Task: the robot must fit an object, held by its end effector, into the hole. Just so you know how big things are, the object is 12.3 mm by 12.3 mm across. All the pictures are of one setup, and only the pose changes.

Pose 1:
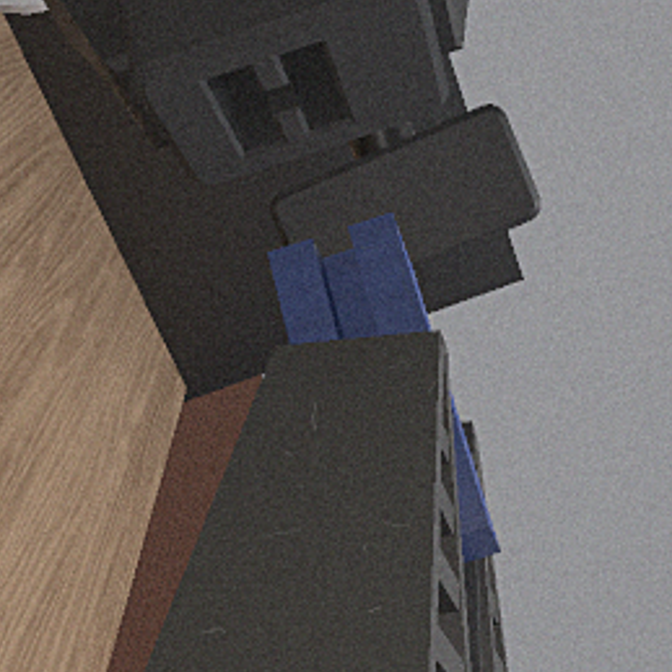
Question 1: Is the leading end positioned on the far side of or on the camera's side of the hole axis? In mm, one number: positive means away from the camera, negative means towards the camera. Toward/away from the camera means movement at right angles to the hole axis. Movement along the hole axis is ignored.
1
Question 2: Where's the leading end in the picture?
(343, 260)
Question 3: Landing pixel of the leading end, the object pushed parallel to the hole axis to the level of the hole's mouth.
(302, 104)
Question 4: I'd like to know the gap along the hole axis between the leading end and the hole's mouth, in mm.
21

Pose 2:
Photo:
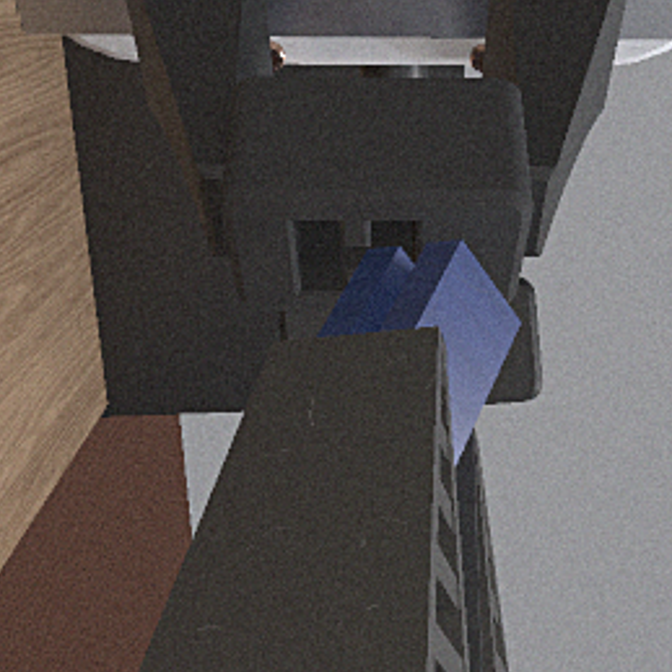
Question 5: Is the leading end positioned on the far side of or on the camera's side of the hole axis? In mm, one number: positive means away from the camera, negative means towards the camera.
-3
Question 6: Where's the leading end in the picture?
(444, 285)
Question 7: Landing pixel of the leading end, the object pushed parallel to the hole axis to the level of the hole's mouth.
(442, 244)
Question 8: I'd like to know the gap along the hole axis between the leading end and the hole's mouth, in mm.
5

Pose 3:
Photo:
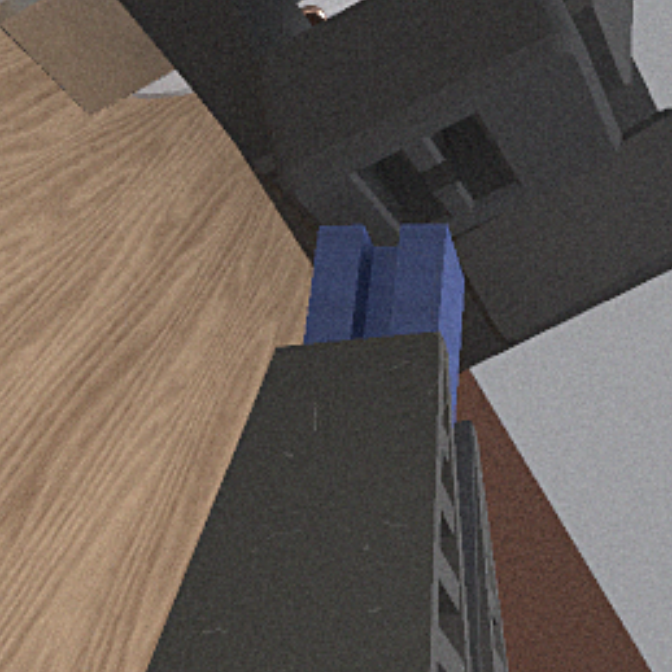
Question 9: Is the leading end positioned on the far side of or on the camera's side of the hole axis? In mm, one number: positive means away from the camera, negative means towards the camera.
2
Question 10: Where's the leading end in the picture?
(394, 254)
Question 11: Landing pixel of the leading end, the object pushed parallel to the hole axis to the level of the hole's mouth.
(382, 212)
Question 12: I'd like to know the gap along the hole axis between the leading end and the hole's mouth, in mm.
5

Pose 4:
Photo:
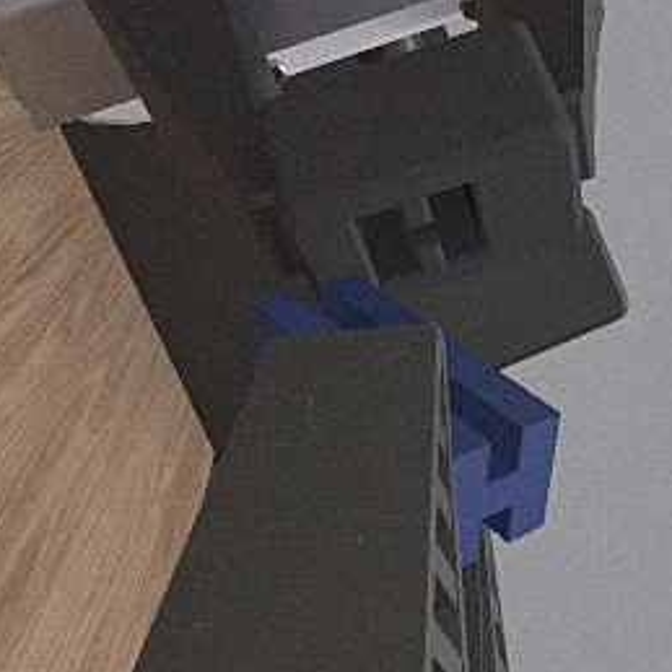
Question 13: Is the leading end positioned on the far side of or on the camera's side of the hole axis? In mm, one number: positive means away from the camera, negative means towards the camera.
2
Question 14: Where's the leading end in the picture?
(306, 339)
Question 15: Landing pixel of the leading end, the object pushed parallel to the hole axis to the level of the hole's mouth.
(293, 283)
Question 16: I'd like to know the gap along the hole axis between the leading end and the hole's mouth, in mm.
7
